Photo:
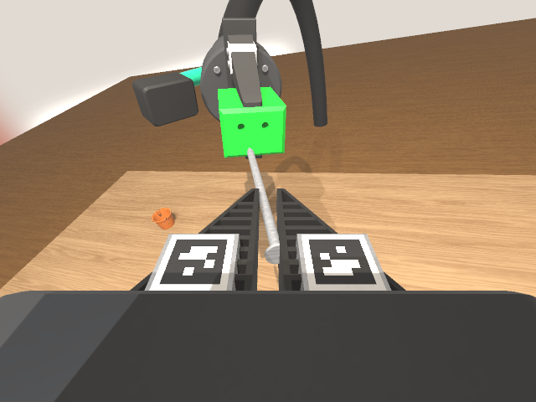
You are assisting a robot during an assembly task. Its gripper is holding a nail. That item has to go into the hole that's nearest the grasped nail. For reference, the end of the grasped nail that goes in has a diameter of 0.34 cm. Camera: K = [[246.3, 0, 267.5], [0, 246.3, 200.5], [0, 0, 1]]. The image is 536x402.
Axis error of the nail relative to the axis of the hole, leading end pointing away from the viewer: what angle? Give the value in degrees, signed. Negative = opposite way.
0
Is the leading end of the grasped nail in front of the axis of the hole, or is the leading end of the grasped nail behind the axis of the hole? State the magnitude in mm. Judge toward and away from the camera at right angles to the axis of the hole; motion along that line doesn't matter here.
Behind, 4 mm
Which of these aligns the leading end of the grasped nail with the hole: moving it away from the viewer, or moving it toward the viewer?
Toward
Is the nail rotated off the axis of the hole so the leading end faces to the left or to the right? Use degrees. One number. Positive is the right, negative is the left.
0
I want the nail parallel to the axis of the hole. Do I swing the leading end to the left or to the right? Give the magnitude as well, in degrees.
0 degrees
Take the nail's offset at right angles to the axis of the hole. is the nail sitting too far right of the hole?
yes
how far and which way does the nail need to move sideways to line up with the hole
1 mm left
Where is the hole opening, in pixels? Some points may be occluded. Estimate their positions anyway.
(241, 127)
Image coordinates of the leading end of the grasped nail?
(249, 148)
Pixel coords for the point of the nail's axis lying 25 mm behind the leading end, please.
(255, 170)
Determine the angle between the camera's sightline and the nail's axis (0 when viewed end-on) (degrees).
24 degrees
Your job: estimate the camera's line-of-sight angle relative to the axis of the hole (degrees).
19 degrees
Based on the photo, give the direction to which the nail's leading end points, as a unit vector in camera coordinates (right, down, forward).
[-0.17, -0.58, 0.80]
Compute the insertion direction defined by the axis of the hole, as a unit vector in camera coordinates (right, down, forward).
[-0.17, -0.58, 0.80]
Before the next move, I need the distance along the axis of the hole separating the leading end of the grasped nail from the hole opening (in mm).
21 mm
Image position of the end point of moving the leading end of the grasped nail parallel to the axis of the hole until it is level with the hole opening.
(245, 133)
